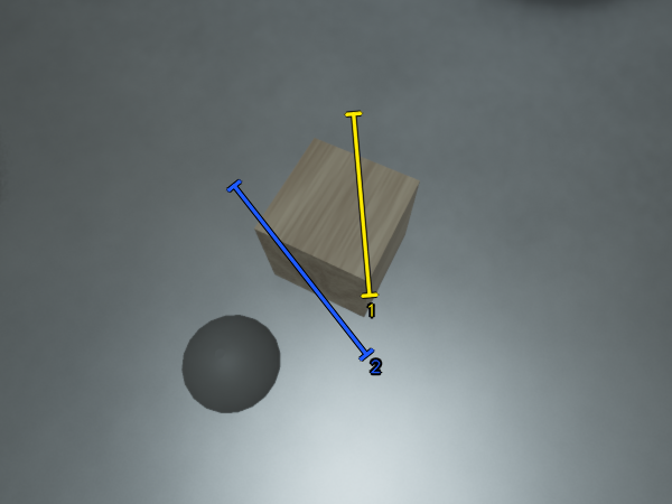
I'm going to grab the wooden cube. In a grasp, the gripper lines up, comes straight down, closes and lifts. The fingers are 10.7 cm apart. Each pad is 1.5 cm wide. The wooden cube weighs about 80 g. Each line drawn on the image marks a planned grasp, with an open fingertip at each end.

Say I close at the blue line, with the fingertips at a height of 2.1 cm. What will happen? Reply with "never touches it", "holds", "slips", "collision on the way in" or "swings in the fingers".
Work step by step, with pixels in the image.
Open fingertips: [234, 185] and [366, 354]
Way in: clear.
The fingers overlap it by 3.0 cm from their tips.
Width at the pads: 5.5 cm
Once gripped, the pads press on it about 10° from head-on.
Weight: about 80 g
Center of mass: [340, 232], 2.5 cm horizontally from the middle of where it's gripped
The pads can hold that.
Answer: holds
